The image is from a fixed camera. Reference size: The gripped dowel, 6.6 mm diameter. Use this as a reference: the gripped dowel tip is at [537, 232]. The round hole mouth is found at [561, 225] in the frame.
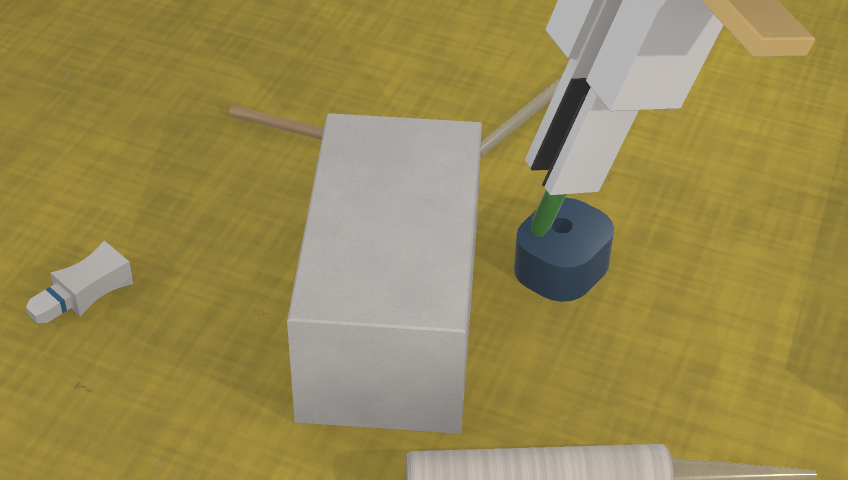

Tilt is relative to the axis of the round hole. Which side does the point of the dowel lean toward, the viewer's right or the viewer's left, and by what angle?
The viewer's left, 16°
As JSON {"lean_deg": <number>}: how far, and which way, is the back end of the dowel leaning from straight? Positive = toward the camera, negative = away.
{"lean_deg": -7}
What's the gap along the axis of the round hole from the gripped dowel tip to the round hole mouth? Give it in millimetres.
0.8 mm
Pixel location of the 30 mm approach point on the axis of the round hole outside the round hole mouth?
[569, 156]
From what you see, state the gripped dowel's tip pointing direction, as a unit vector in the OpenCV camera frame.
[-0.30, 0.73, 0.61]
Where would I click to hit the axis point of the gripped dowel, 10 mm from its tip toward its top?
[548, 209]
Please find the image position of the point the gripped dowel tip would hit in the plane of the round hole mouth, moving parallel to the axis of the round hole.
[537, 233]
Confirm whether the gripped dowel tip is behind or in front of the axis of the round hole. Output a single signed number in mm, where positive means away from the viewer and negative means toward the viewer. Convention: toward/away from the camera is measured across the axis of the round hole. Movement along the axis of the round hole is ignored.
-5.1
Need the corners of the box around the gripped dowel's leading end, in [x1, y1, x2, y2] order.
[530, 227, 543, 236]
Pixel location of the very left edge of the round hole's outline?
[550, 224]
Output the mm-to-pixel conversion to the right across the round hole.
3.1
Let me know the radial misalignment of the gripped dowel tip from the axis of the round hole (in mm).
9.3 mm
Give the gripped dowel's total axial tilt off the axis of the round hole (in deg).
17°
